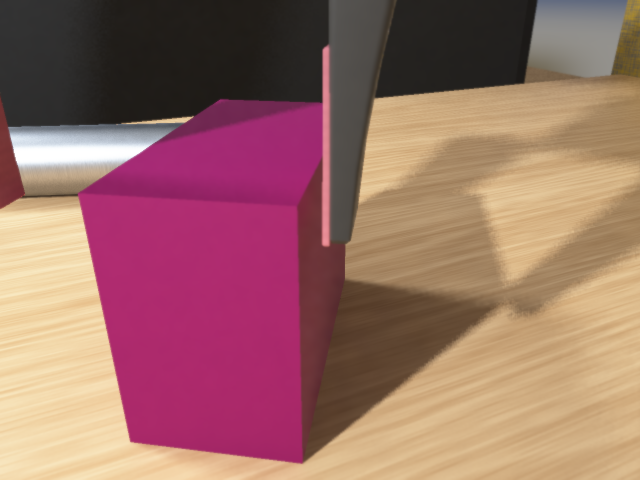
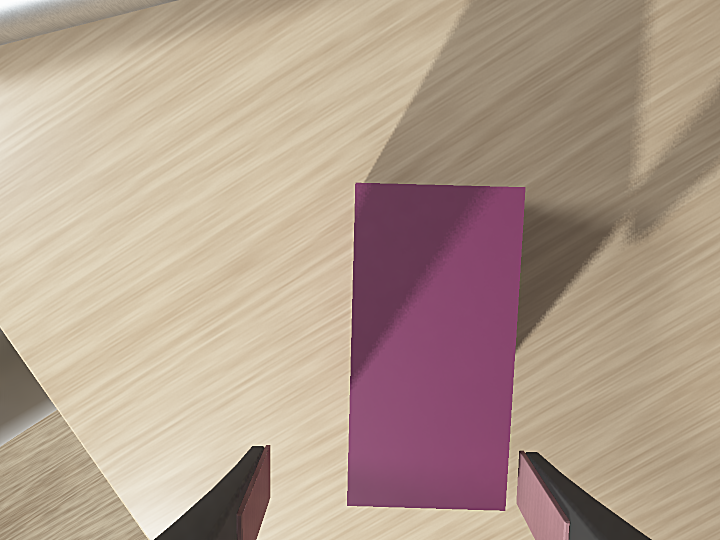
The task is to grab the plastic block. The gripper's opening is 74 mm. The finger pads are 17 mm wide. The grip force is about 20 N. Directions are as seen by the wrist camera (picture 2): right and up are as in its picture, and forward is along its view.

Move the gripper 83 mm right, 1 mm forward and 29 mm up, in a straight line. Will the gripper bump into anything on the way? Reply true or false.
true

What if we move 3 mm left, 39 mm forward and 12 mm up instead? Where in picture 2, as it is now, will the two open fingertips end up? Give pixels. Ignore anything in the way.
[279, 399] and [477, 404]

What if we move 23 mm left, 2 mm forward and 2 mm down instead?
[197, 474] and [440, 479]
